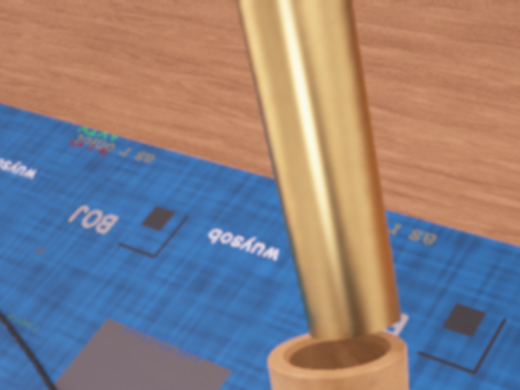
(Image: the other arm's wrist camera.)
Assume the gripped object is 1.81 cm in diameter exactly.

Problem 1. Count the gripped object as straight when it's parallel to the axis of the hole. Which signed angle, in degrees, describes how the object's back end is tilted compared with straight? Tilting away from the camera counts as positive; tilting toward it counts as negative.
+2°
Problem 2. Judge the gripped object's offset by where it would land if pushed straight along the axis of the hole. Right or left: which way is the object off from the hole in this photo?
It's off to the right.
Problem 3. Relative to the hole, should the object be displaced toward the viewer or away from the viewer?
Toward the viewer
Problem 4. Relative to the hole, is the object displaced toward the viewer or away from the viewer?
Away from the viewer
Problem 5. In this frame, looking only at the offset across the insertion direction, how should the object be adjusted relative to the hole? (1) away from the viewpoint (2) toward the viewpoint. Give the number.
2
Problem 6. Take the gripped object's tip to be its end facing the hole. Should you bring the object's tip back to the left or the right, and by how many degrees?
The left, 6°
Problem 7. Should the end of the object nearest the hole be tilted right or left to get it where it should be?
left
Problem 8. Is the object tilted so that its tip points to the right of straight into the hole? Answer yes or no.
yes
